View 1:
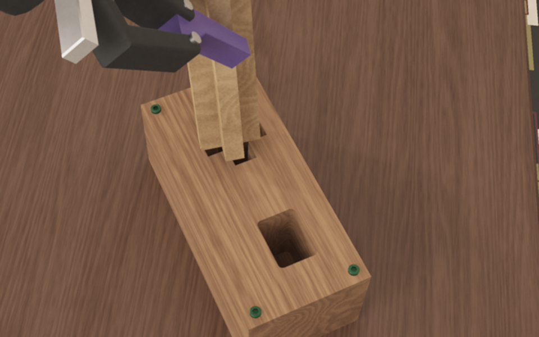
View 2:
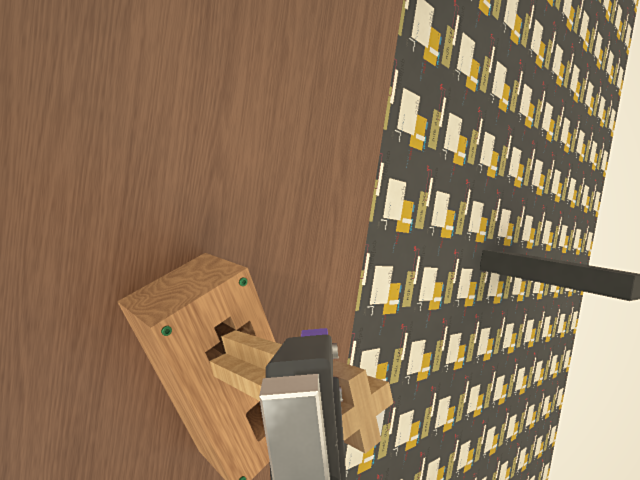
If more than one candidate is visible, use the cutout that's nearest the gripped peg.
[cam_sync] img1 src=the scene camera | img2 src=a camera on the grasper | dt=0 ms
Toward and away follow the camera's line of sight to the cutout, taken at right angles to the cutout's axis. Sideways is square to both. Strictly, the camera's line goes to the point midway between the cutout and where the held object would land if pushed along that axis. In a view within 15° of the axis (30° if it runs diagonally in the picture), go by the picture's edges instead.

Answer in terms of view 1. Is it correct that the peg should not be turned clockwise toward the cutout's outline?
Yes

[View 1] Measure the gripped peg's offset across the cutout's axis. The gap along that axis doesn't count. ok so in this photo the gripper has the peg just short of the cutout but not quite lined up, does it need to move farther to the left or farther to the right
farther to the right

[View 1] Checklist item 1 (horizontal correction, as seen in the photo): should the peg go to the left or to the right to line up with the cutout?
Right

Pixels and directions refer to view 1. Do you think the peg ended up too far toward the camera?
Yes

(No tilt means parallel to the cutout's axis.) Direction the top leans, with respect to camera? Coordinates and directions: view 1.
Away from the camera.

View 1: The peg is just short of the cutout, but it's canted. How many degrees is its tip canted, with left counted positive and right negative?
-4°

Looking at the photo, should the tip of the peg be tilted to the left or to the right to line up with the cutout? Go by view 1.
To the left.
